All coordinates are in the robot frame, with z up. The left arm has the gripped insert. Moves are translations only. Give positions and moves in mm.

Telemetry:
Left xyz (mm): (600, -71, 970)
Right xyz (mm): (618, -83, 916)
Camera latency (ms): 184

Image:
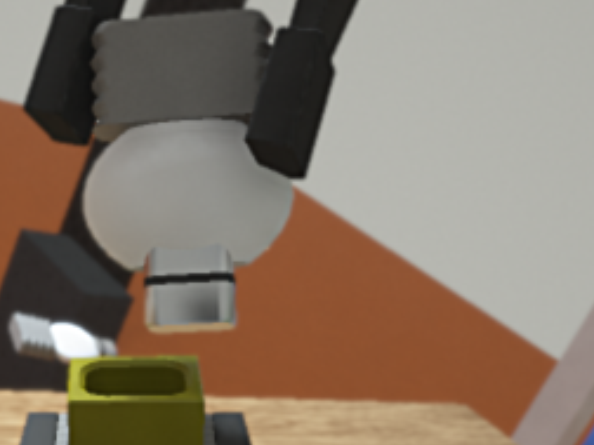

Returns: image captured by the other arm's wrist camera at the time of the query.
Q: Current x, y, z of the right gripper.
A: (618, -83, 916)
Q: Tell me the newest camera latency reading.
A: 184 ms
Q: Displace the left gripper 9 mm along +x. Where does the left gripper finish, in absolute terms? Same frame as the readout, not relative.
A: (609, -71, 970)
